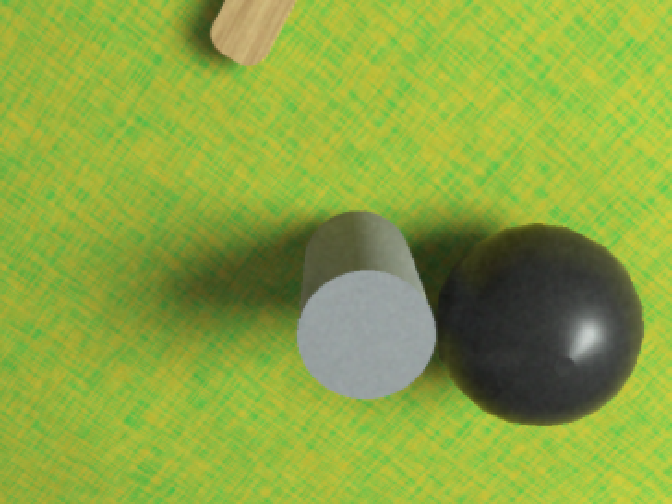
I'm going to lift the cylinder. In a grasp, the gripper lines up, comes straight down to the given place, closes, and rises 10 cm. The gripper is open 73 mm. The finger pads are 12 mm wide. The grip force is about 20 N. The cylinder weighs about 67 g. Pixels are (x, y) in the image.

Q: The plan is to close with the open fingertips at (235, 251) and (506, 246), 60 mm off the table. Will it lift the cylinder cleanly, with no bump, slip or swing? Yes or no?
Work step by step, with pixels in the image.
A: Way in: clear.
The fingers overlap it by 9 mm from their tips.
They only catch its edge, so the first finger pushes it aside.
Answer: No
